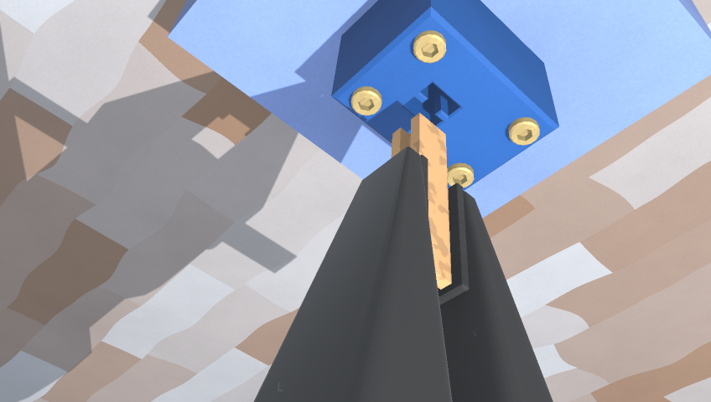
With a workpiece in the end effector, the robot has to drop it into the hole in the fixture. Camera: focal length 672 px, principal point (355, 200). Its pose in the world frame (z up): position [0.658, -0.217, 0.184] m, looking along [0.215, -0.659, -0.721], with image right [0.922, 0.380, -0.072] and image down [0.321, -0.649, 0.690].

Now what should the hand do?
Move the workpiece 3 mm right and 1 mm to the far side. Then slide it straight in.
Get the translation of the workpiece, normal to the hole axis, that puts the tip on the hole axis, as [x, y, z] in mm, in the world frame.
[2.6, 0.6, 0.0]
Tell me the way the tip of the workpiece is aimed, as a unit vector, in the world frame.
[0.00, 0.00, -1.00]
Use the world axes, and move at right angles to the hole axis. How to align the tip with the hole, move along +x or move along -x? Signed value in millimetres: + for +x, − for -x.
+3
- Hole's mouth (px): (431, 107)
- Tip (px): (419, 134)
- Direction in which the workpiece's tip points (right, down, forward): [0.07, -0.69, 0.72]
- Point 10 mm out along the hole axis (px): (431, 136)
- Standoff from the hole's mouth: 10 mm
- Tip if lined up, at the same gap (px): (431, 136)
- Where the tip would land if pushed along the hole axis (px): (419, 105)
